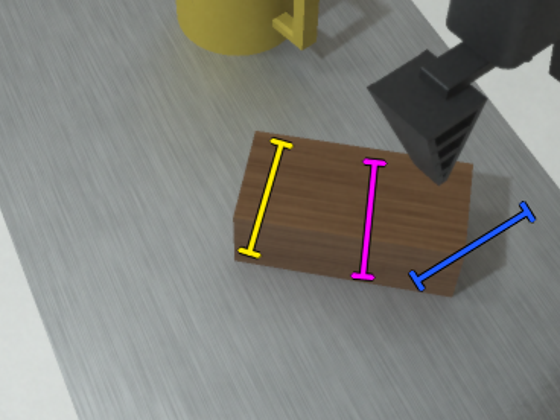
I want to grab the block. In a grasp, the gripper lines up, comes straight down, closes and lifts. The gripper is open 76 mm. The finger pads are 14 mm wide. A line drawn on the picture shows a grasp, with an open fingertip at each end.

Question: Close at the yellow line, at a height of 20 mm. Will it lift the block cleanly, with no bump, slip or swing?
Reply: Yes
